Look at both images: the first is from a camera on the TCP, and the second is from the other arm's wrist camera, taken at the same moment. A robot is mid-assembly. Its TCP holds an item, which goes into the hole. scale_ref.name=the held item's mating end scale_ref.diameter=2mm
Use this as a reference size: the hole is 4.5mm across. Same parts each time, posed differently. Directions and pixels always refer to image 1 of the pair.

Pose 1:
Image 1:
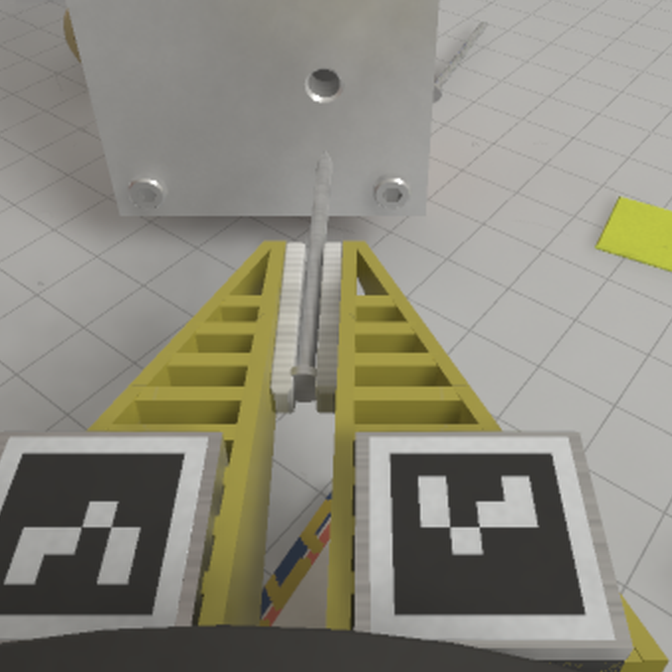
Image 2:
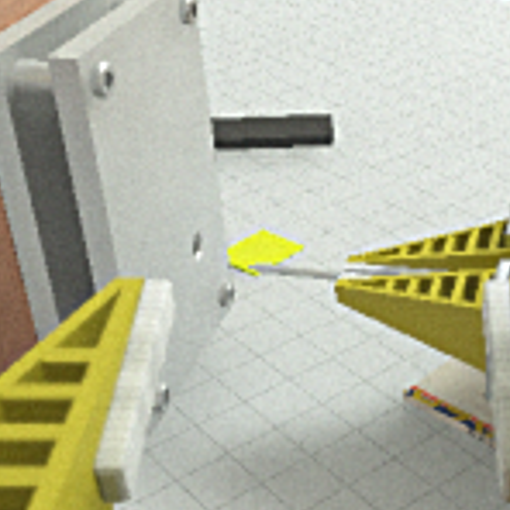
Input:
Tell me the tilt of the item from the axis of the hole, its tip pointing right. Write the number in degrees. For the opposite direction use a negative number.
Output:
1
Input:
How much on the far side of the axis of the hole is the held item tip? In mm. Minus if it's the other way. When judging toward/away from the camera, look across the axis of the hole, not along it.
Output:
4
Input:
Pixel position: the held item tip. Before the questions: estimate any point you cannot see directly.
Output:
[325, 151]

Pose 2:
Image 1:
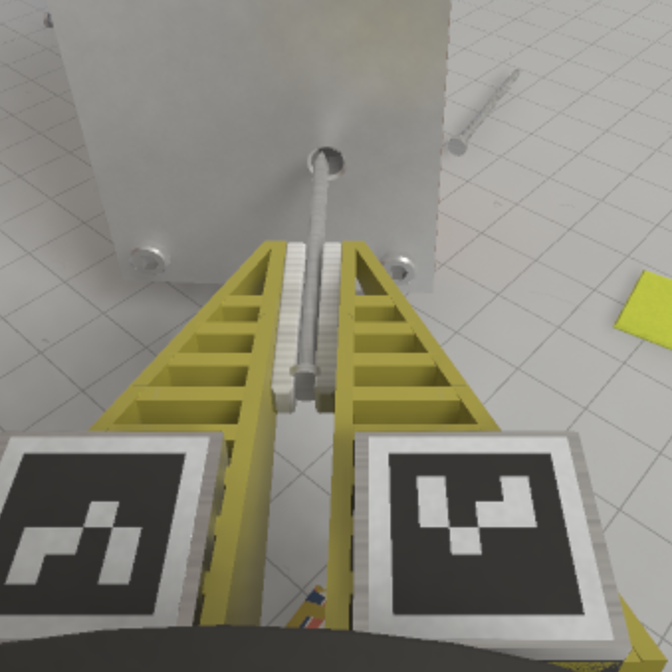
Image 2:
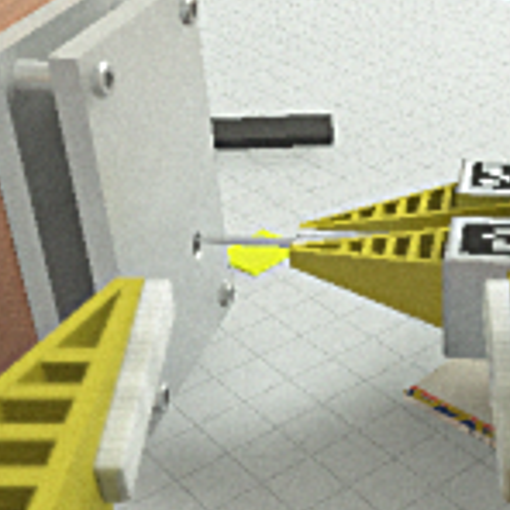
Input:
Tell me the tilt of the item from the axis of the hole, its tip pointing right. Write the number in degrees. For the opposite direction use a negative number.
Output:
-4
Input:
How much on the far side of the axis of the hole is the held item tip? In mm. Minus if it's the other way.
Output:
-2
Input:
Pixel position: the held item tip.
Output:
[322, 152]
